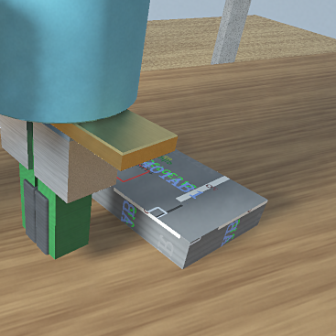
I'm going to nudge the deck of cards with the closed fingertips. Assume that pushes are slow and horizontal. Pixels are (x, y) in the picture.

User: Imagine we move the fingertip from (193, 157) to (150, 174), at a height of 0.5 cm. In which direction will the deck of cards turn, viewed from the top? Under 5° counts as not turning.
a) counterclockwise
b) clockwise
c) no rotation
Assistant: a
